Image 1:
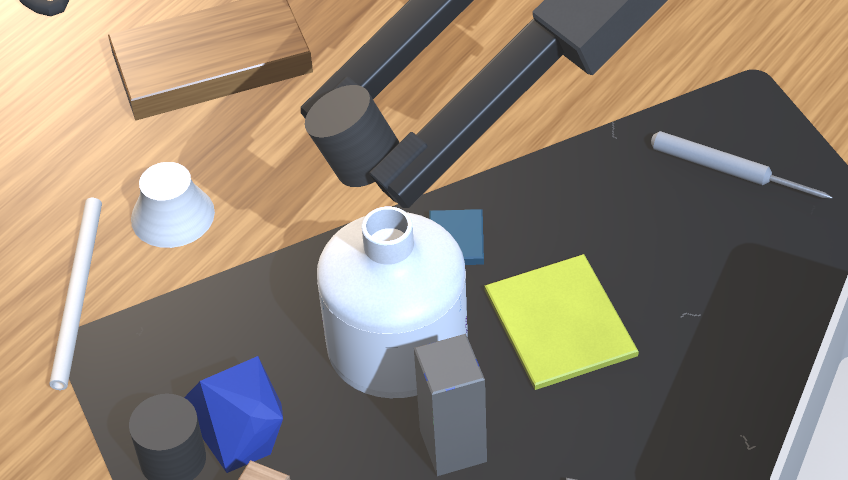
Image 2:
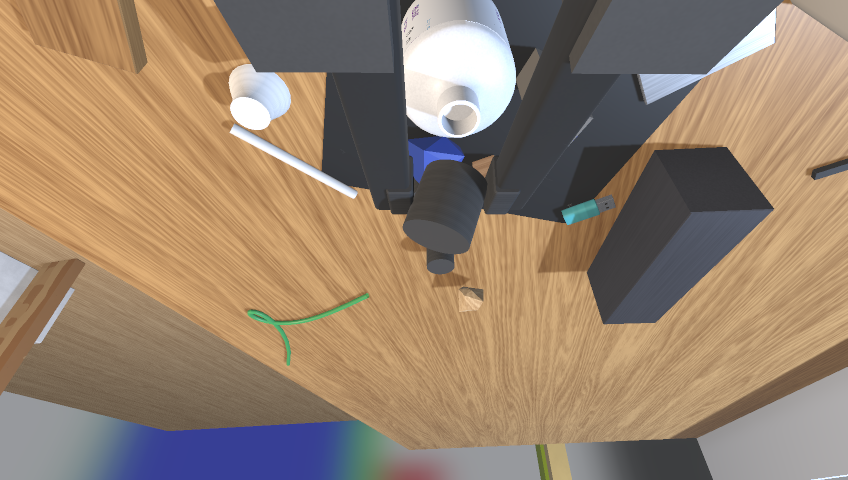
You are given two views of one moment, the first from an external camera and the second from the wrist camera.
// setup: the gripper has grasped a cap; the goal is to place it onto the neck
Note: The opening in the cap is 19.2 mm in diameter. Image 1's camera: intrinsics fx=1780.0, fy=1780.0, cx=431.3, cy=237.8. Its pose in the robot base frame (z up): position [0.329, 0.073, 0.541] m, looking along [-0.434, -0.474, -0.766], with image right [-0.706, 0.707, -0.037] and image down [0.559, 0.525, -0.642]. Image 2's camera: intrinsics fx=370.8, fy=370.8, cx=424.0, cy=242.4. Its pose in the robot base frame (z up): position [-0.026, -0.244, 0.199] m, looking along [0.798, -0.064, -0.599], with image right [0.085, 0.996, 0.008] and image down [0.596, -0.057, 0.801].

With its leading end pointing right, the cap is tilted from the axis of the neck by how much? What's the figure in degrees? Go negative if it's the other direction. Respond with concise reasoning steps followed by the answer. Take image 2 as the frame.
Leading end at (455, 180)
20 mm back along its center line: (439, 227)
If it were straight, that would be at (459, 222)
The difference has a component of 20.9 px left
At about 2.96 px/mm, that's 20.9 / 2.96 = 7.1 mm
Its rear end leans asin(7.1 / 20) = 21° that way, so its leading end points right
So: 21

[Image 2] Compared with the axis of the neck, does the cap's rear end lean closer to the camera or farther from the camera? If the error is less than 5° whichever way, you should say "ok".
Farther

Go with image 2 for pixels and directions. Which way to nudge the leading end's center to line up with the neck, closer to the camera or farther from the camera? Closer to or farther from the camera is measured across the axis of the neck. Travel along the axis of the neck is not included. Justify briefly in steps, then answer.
Image 2: leading end at (455, 180), neck at (459, 120)
Image 1: leading end at (369, 161), neck at (386, 225)
Let g be the gap along the axis, d the offset away from image 2's camera, and s the offset to the right in image 2
s ≈ -3.4 mm
In image 2 it looks 20.4 mm out along the axis: 0.58 g + 0.82 d + 0.01 s = 20.4
In image 1 it looks 21.8 mm out along the axis: 0.65 g - 0.53 d - 0.55 s = 21.8
Solving: g = 32.3 mm, d = 2.0 mm
So: Closer
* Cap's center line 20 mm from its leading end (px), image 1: (342, 120)
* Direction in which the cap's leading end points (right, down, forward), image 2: [0.32, -0.88, 0.36]
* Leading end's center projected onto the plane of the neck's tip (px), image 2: (451, 125)
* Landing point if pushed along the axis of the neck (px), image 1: (375, 223)
